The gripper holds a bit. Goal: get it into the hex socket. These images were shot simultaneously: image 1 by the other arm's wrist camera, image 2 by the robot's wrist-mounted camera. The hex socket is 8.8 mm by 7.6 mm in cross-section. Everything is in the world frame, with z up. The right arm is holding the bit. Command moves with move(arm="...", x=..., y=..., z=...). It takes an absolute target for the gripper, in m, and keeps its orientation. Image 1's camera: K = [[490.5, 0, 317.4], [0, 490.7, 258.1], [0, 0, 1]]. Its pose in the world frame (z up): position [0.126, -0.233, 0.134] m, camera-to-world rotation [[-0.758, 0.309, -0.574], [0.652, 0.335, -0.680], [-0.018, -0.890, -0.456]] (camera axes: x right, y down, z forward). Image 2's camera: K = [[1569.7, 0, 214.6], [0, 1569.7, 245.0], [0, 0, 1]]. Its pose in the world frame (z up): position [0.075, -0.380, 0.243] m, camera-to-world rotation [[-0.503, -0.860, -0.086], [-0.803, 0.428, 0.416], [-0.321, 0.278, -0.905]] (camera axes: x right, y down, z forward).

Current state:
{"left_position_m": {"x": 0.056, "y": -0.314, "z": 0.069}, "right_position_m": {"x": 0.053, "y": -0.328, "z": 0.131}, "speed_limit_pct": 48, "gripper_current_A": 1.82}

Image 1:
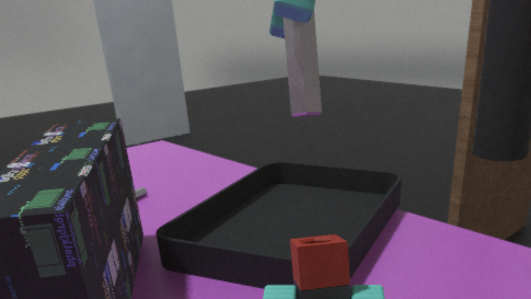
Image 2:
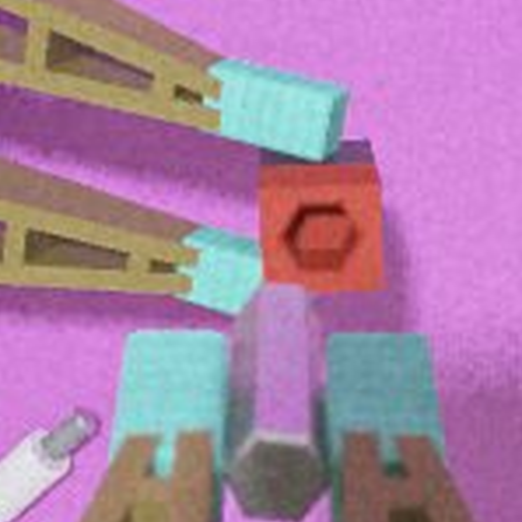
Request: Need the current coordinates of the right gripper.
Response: {"x": 0.053, "y": -0.328, "z": 0.131}
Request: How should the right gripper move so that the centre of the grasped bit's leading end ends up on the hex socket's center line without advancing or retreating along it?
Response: move(arm="right", x=0.050, y=-0.331, z=0.130)
